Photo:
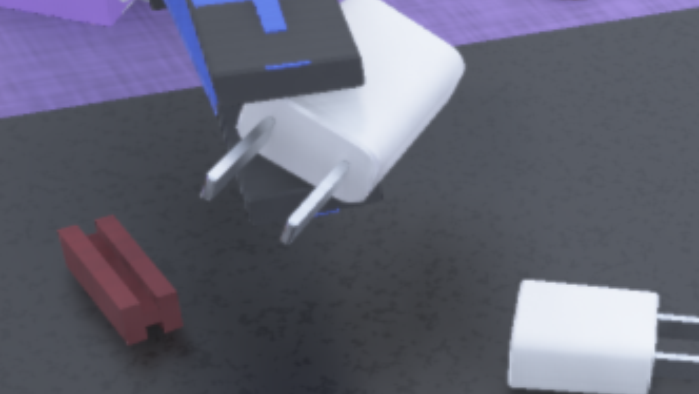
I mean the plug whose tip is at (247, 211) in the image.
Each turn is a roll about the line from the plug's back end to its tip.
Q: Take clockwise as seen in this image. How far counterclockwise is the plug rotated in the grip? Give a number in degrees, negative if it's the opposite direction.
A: -22

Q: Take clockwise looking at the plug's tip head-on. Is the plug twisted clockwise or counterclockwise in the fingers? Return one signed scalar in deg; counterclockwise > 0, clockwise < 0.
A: -22

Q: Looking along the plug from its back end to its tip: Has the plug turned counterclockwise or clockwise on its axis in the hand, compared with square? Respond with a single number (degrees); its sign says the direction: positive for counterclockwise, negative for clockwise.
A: 22

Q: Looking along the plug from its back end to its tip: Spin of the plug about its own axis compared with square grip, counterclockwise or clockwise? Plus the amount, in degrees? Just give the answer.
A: 22° counterclockwise

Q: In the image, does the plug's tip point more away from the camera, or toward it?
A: toward
